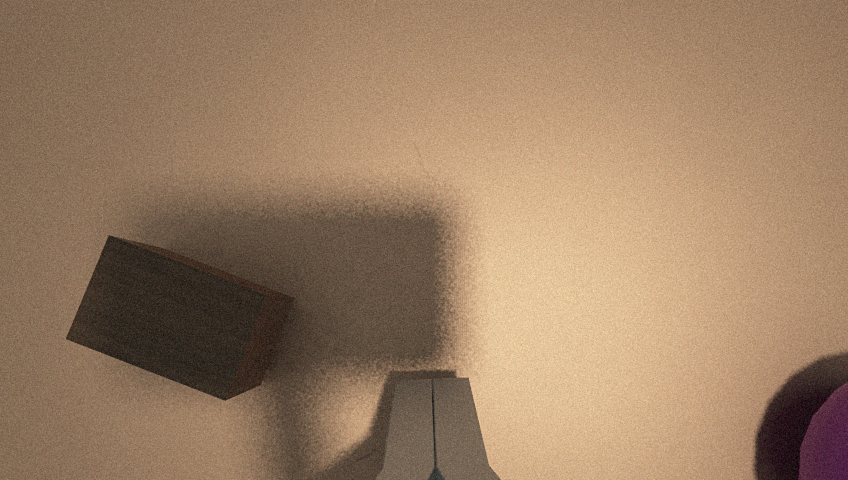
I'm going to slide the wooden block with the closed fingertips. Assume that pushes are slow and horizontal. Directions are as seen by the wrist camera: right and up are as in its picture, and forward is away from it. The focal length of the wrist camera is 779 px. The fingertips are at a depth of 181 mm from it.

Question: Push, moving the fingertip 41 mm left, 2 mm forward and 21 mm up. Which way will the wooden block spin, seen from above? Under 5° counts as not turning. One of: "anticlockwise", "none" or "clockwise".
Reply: anticlockwise

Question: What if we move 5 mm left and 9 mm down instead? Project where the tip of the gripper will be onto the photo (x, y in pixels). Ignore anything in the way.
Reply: (410, 445)
